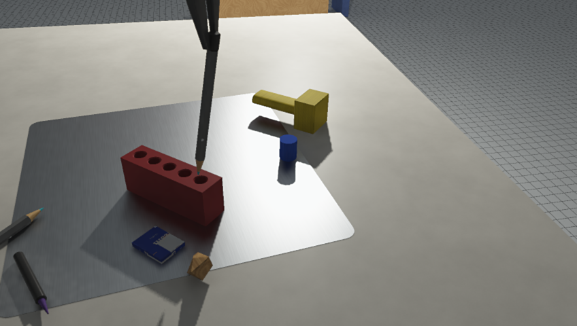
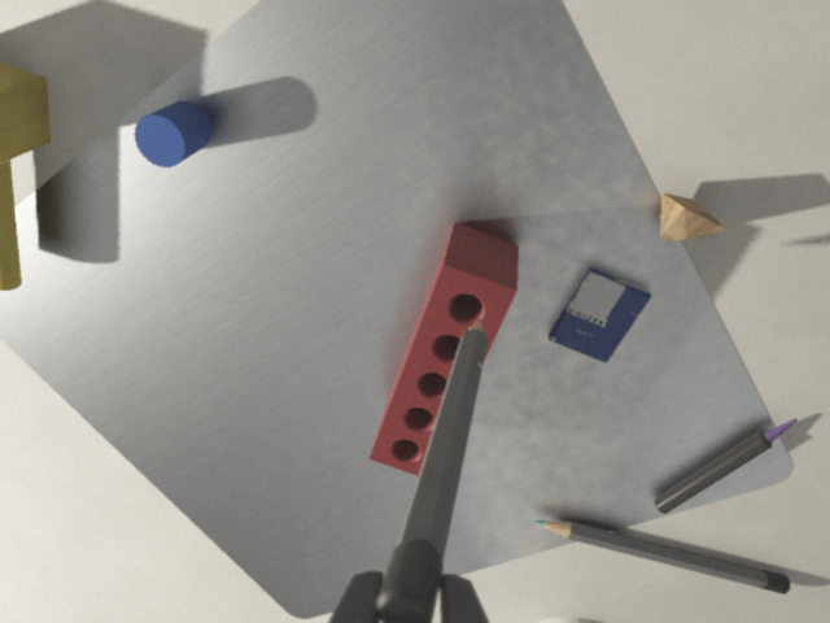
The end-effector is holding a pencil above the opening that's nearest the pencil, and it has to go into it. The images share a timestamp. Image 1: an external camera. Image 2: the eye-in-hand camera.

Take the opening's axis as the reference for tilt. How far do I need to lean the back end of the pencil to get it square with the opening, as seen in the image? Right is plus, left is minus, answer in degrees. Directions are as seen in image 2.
2.7°
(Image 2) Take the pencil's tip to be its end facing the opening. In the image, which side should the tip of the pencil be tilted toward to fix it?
Left
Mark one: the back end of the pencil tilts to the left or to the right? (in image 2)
left
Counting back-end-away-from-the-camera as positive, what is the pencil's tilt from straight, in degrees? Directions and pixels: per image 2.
-9.8 degrees
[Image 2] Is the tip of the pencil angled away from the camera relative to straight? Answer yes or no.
yes
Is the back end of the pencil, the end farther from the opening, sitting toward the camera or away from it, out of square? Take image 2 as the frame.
Toward the camera
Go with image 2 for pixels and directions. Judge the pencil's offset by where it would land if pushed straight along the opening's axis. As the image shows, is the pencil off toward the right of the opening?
Yes
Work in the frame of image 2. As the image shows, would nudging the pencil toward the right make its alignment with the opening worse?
Yes
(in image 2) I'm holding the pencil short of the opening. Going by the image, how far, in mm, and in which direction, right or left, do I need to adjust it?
5.5 mm, left
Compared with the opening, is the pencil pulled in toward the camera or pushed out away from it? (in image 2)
Pulled in
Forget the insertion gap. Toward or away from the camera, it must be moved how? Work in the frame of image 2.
Away from the camera
